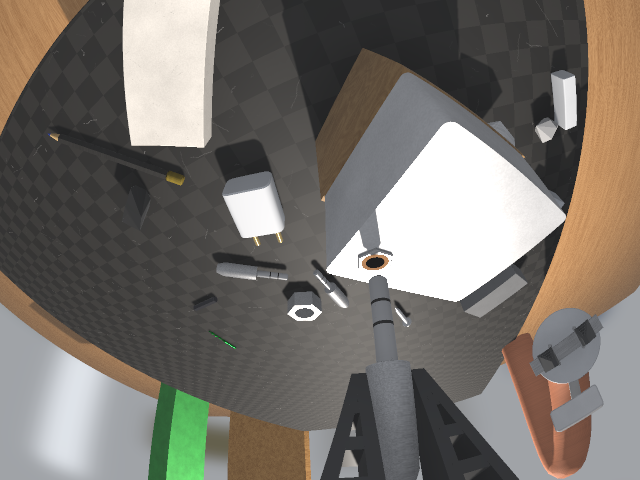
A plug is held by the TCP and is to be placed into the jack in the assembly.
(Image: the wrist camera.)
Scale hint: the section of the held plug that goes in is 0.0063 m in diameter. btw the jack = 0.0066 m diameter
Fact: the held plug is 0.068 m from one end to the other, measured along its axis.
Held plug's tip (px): [377, 278]
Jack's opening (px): [375, 262]
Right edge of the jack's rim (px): [384, 261]
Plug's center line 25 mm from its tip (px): [386, 350]
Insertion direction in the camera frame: [0.00, -0.77, 0.64]
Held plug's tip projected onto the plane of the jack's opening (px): [375, 262]
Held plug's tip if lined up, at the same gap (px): [377, 278]

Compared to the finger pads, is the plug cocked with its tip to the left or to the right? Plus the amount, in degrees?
0 degrees

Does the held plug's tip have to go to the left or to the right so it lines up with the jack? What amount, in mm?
0.0 mm

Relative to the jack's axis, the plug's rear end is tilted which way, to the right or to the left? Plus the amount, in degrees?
0 degrees
